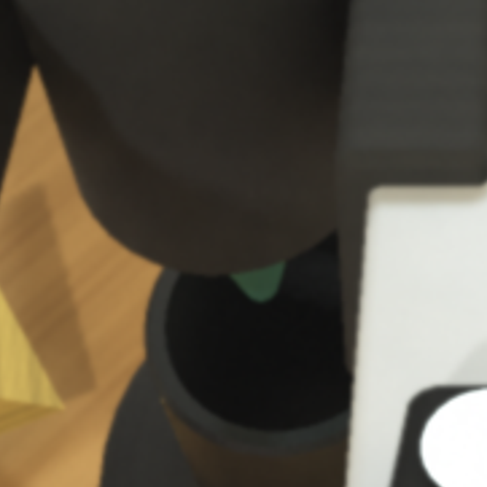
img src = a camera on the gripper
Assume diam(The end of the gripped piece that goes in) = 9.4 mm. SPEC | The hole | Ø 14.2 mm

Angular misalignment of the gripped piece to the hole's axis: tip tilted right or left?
left
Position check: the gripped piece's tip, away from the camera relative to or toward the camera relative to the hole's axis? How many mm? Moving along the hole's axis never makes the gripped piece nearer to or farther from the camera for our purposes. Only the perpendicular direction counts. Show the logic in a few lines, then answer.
Tip at (261, 285), hole at (285, 315)
Gap along the axis ≈ 1.1 mm
Pushed straight in, it lands at (264, 294)
Its miss has a component of 26.5 px away from the camera
Scale that way ≈ 15.49 px/mm
Offset = 26.5 / 15.49 = 1.7 mm
Final answer: away, 1.7 mm
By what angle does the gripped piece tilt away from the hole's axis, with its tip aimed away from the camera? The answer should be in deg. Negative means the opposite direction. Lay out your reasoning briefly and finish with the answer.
If it were straight, the gripped piece would be seen about 27° from end-on
It's seen about 25° from end-on
Its back end leans 27 - 25 = 2° toward the camera, so its tip points away from the camera
Final answer: 2
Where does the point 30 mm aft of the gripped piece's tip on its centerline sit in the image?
(204, 25)
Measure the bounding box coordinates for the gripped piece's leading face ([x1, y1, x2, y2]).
[245, 270, 277, 300]
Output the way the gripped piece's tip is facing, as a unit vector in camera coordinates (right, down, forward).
[0.00, 0.59, 0.81]
